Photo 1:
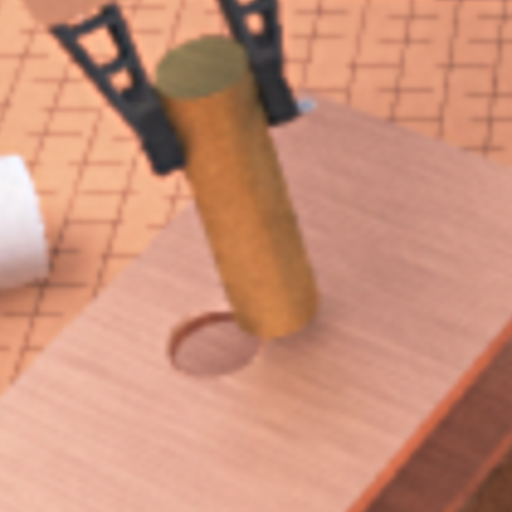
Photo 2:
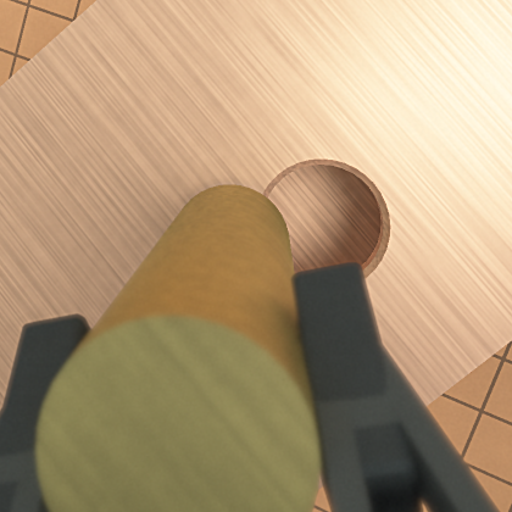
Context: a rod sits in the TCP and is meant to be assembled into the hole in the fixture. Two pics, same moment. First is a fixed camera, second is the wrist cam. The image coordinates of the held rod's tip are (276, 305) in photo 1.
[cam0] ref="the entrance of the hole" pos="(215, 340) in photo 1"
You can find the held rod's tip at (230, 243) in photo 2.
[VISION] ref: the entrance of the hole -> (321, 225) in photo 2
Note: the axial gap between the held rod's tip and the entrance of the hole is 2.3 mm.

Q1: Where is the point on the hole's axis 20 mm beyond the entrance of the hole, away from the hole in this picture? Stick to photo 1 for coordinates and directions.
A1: (198, 278)

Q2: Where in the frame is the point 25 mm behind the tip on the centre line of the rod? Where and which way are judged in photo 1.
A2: (251, 226)

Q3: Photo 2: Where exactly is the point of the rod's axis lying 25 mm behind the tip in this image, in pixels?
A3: (220, 282)

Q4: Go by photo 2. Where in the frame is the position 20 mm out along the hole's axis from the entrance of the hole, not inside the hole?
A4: (325, 247)

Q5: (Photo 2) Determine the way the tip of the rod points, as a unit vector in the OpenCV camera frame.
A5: [0.10, -0.01, 0.99]

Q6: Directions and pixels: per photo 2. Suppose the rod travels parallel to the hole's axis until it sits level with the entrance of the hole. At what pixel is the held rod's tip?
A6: (231, 241)

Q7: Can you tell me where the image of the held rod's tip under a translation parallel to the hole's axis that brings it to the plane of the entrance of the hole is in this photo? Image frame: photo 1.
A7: (278, 312)

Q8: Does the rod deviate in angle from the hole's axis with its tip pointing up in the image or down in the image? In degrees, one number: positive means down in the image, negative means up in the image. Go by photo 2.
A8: -1.7

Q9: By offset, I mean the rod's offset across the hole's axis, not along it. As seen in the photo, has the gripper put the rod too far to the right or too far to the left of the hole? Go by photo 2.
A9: It has put it too far to the left.

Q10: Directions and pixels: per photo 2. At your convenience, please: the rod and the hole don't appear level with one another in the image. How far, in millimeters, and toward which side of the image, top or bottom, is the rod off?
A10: Toward the bottom, 3.0 mm

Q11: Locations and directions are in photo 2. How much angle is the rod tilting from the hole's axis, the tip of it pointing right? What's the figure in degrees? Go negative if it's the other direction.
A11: -2.6

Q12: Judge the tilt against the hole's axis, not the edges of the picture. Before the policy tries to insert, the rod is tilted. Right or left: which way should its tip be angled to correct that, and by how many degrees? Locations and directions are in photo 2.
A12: Right, 2.6 degrees
